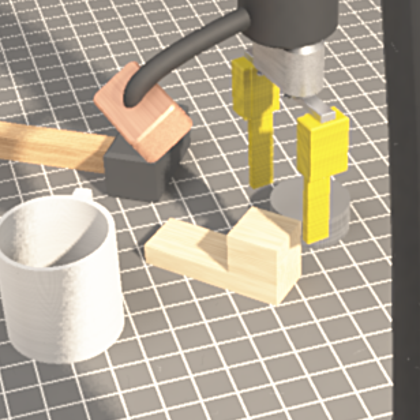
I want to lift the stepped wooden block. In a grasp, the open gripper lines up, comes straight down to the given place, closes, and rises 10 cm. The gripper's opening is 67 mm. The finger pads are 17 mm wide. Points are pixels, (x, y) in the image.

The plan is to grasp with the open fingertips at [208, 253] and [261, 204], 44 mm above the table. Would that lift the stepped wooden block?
Yes
